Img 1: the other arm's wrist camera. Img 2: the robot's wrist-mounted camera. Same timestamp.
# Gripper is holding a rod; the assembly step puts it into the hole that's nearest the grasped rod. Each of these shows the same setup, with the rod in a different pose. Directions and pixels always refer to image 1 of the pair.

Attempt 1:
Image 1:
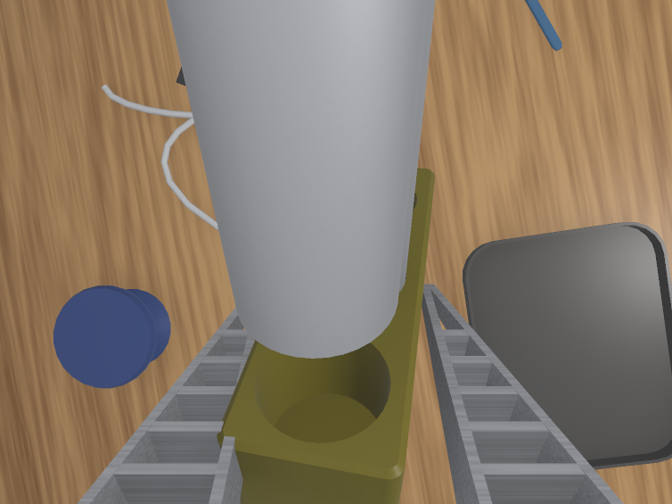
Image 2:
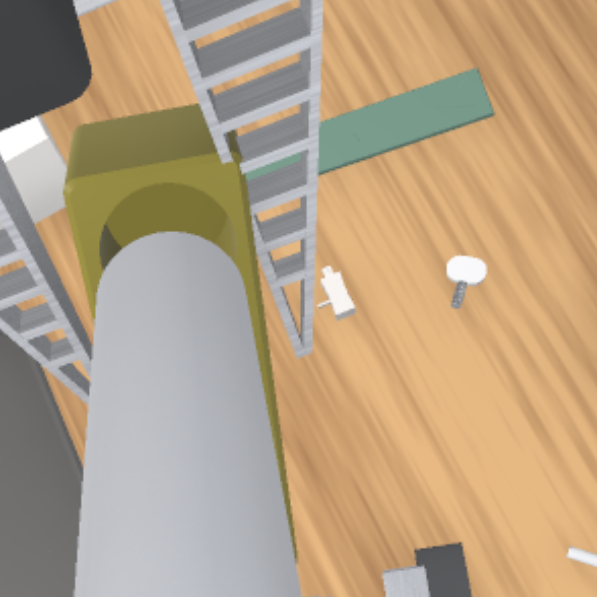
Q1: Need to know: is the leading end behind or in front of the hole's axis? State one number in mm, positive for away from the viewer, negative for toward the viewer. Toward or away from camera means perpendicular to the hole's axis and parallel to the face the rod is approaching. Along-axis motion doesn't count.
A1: -0.1
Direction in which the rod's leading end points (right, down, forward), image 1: [0.02, 0.74, 0.67]

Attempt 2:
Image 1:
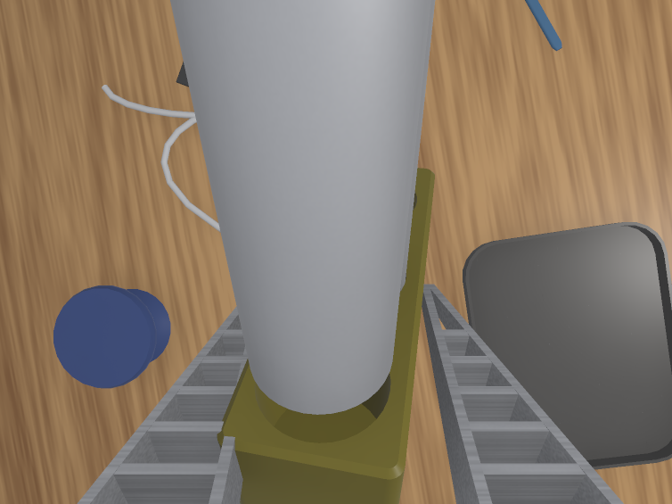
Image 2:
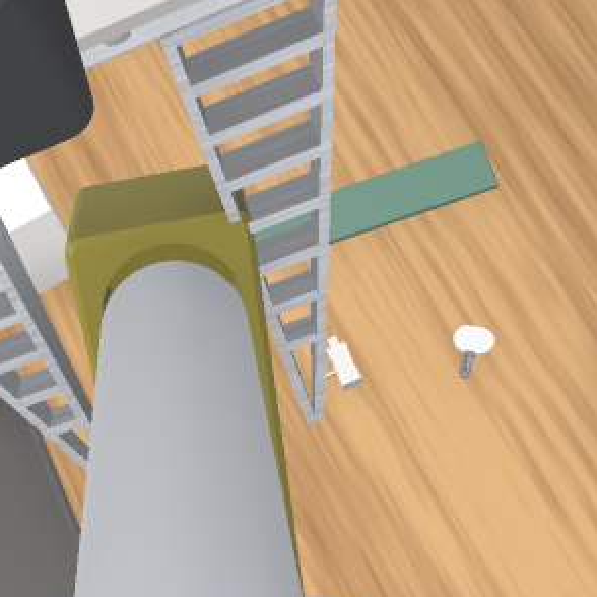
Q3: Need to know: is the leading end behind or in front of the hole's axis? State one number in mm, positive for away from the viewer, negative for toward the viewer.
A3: 0.0
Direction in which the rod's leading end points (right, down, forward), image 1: [0.01, 0.74, 0.67]

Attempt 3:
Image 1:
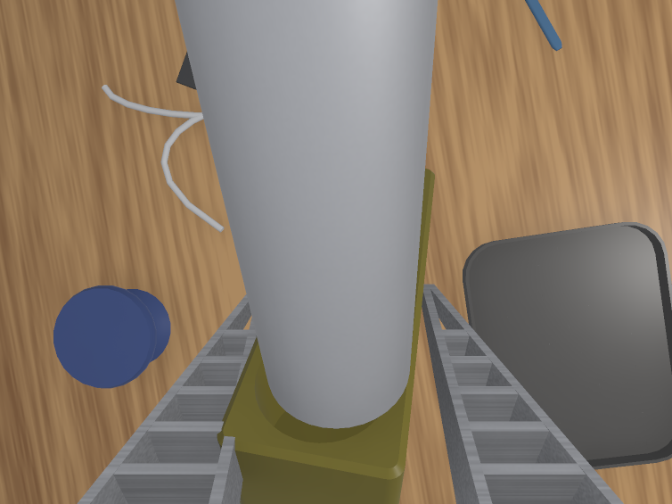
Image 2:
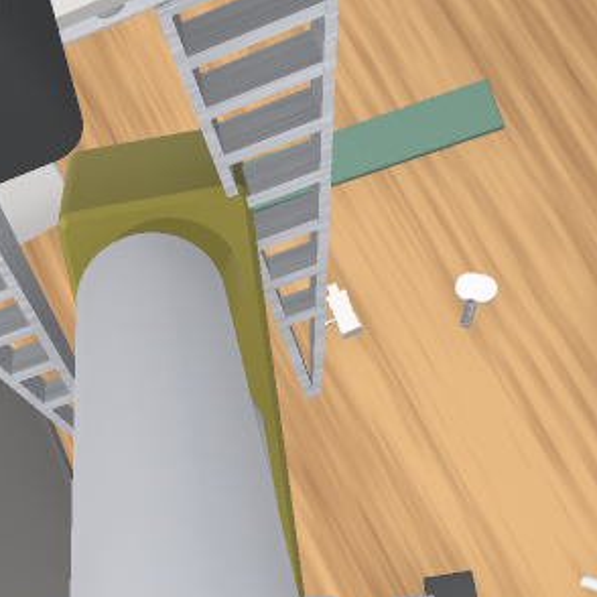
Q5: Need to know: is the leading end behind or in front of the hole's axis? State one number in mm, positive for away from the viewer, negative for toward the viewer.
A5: -1.7
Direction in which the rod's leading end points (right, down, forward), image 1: [0.05, 0.75, 0.66]

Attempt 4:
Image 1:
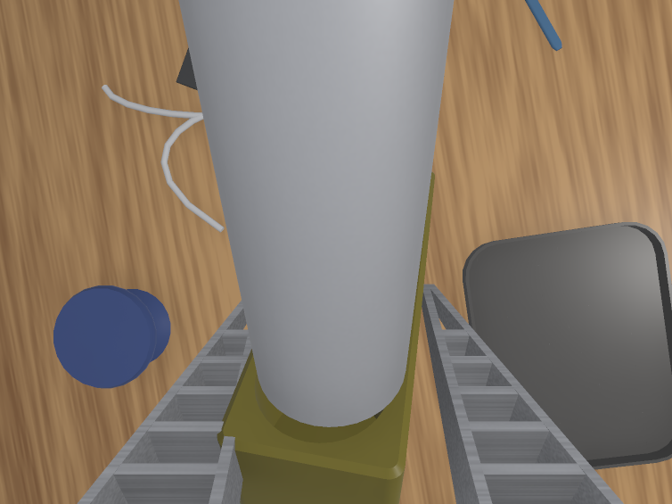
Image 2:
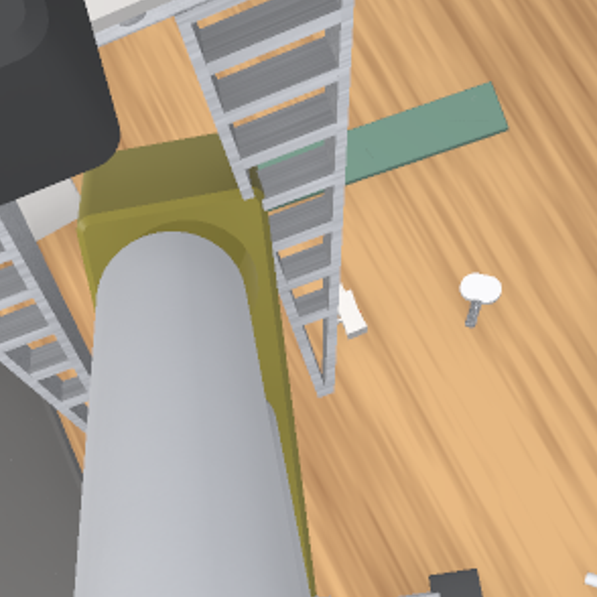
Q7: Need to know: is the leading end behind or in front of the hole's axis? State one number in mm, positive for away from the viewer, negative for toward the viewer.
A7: -3.6
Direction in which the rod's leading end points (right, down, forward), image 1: [0.02, 0.74, 0.67]

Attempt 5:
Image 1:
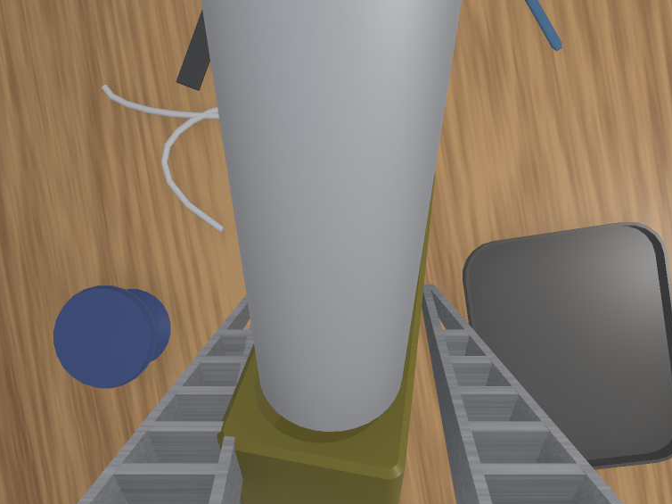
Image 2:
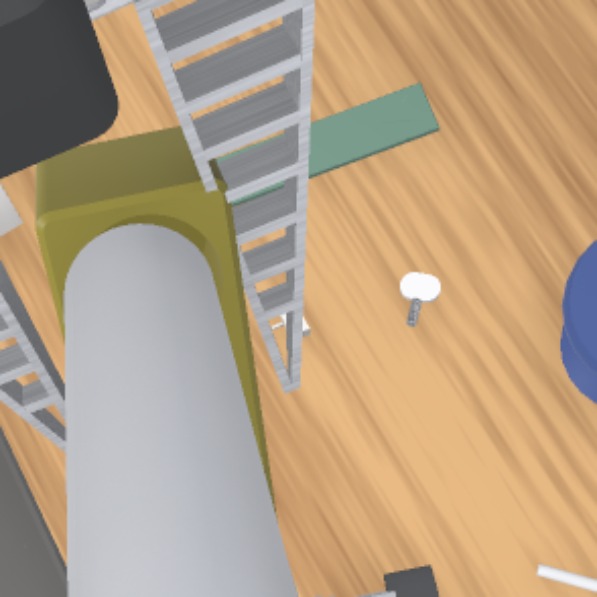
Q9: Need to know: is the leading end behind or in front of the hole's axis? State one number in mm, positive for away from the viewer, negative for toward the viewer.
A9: -2.2
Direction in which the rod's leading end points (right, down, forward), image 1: [-0.01, 0.76, 0.65]

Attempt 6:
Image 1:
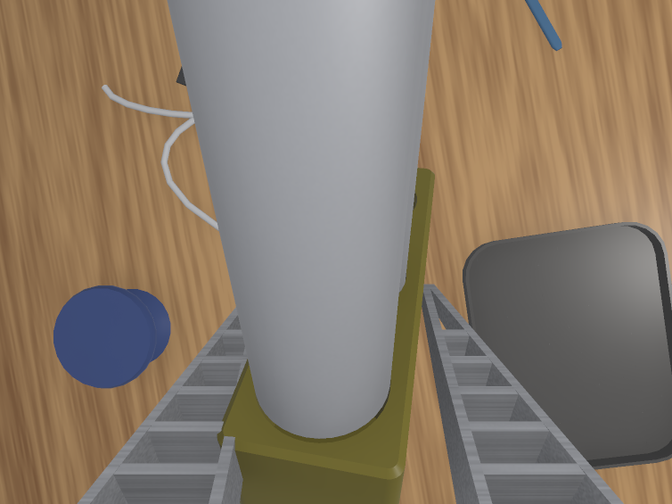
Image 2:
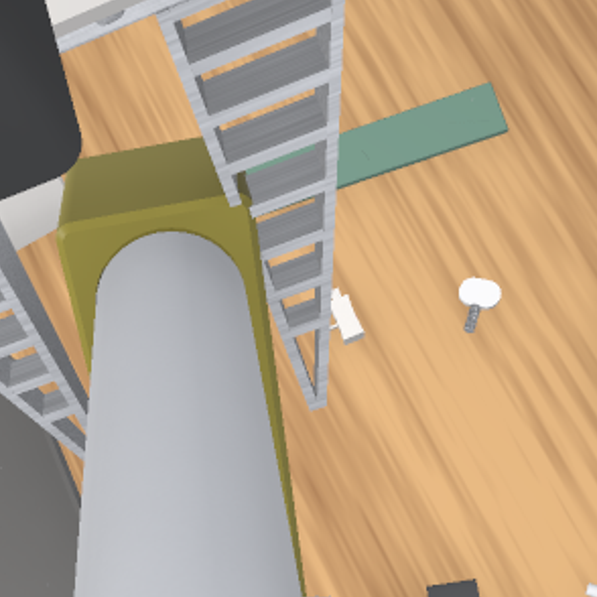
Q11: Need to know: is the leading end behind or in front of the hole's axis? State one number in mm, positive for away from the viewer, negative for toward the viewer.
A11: 0.0
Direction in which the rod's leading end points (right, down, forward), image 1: [0.02, 0.74, 0.67]
